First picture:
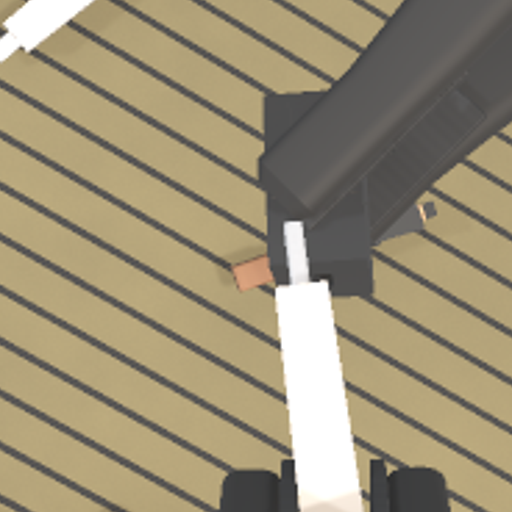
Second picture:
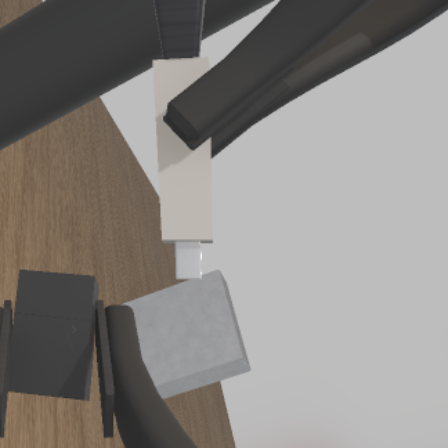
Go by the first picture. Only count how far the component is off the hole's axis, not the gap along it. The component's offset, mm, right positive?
-3.4 mm
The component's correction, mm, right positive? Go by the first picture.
3.4 mm
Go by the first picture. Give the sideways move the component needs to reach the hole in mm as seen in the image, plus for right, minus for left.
+3.4 mm
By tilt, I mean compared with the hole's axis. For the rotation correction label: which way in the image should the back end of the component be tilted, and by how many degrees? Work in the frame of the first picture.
Left, 5°
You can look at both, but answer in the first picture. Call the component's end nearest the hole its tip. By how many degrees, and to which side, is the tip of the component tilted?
5° to the left
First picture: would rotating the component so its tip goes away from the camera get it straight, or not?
yes
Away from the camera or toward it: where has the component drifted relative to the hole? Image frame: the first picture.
Toward it
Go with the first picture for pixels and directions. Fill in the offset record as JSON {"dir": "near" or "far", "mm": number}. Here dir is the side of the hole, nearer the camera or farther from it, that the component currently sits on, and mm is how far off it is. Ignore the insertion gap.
{"dir": "near", "mm": 27.1}
